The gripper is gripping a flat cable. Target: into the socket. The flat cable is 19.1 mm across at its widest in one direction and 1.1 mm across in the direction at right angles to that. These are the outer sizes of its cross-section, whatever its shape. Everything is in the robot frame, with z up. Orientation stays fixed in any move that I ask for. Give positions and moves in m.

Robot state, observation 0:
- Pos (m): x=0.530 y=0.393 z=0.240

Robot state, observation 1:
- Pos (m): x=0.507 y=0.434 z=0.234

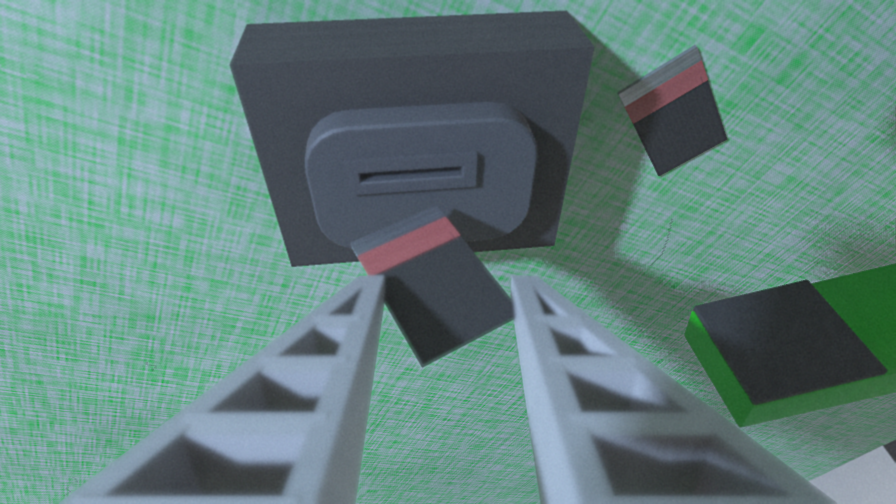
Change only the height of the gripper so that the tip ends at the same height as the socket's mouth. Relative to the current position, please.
x=0.000 y=0.000 z=-0.005

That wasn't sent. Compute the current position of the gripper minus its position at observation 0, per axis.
x=-0.023 y=0.041 z=-0.006

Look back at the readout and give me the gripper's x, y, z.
x=0.507 y=0.434 z=0.234

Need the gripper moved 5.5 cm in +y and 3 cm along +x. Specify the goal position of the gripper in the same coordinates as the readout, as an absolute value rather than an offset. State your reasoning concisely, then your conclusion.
Now at x=0.507 y=0.434 z=0.234
Move by x=0.030 y=0.055 z=0.000
x: 0.507 + 0.030 = 0.537
y: 0.434 + 0.055 = 0.489
z: 0.234 + 0.000 = 0.234
Answer: x=0.537 y=0.489 z=0.234
